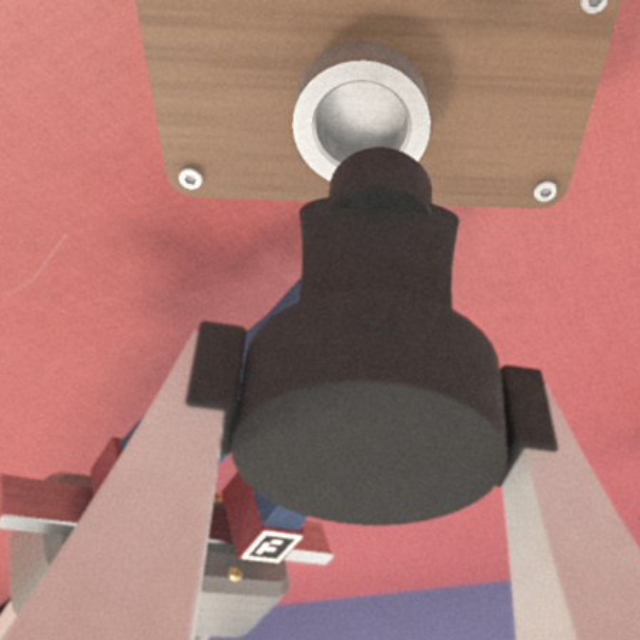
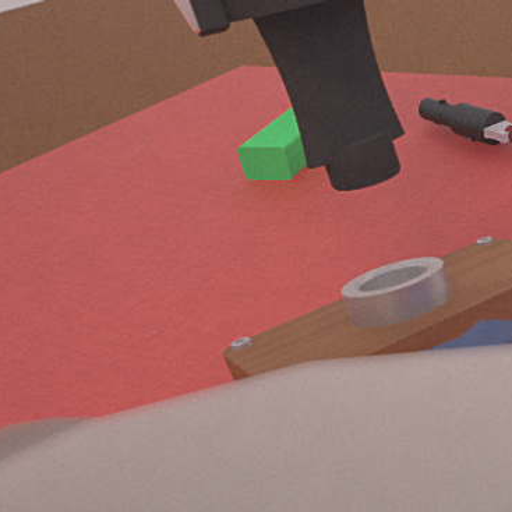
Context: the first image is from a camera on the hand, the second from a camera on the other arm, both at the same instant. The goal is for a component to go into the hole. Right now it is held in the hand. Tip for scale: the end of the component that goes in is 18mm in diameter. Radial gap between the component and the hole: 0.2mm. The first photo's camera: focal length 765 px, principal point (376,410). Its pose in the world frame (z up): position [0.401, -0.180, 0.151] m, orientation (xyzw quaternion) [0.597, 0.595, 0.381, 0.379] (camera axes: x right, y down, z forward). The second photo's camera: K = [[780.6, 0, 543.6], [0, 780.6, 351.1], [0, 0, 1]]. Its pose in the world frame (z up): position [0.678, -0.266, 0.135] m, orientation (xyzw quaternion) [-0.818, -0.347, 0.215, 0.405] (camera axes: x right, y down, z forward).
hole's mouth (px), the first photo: (361,128)
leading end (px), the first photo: (380,188)
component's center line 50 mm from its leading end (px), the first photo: (370,425)
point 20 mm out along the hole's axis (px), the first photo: (362,186)
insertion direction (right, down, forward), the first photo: [-0.02, -0.76, 0.65]
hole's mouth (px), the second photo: (392,276)
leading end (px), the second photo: (367,178)
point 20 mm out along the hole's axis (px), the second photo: (367,201)
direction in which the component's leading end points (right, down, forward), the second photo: [0.21, 0.85, 0.48]
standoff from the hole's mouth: 0.0250 m
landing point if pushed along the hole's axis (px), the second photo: (397,270)
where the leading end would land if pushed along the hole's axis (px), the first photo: (377,115)
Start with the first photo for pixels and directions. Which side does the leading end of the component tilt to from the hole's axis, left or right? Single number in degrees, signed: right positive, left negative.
3
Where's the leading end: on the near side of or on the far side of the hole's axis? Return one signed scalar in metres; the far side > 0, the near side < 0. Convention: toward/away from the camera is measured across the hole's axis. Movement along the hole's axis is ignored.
-0.0028
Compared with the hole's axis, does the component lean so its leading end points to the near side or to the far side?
near side
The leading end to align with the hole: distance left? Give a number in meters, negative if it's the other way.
0.0032
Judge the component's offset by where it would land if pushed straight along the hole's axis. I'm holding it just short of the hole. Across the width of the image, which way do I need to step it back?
To the left.
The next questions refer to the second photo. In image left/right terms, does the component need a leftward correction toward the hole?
Yes
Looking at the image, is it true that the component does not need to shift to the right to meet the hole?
Yes
